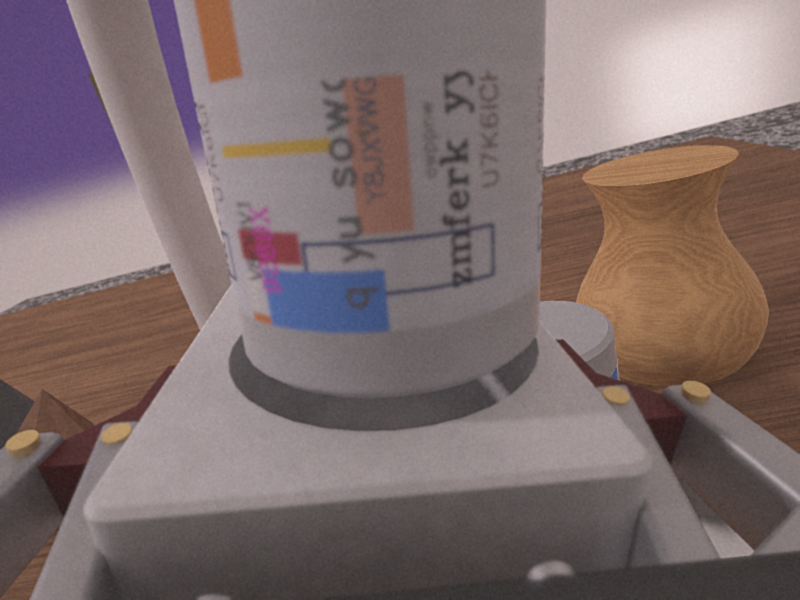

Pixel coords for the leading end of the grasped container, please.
(392, 328)
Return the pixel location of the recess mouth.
(384, 337)
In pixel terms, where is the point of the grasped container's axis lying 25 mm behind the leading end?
(381, 205)
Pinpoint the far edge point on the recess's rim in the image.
(382, 284)
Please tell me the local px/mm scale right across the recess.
4.8
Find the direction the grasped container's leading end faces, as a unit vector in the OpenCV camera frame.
[0.08, 0.94, 0.33]
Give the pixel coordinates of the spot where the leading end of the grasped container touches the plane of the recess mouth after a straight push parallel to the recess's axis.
(392, 341)
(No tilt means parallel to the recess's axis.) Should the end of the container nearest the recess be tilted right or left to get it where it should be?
left
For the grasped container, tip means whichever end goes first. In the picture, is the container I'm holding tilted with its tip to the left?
No
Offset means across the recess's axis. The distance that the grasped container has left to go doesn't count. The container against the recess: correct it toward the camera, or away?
away
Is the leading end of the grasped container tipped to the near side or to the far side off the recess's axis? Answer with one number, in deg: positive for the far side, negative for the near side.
-3
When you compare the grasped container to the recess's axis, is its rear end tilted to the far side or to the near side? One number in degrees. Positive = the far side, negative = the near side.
3
